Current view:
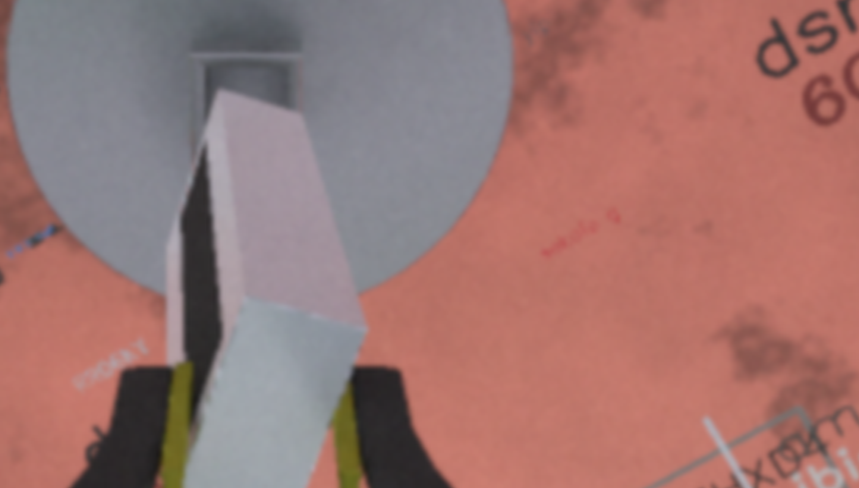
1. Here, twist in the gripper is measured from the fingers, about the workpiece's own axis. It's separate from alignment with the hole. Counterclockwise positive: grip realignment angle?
+18°
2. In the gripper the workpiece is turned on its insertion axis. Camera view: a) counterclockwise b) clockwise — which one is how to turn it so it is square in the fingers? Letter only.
a
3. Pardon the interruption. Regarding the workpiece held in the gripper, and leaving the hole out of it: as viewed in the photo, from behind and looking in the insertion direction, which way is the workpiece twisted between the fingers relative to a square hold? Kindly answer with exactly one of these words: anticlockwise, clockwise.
clockwise
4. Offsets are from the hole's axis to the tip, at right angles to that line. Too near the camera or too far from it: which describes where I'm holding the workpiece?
Too near the camera.
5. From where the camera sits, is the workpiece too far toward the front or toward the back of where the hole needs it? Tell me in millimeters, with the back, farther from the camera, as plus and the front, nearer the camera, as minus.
-1 mm
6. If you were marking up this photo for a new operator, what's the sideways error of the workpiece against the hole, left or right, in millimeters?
Left, 2 mm
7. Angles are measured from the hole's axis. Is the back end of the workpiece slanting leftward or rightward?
It slants rightward.
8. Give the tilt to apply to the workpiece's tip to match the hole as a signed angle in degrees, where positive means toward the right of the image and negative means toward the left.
+3°
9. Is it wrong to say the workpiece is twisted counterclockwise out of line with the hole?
Yes
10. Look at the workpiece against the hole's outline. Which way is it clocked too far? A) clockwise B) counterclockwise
A
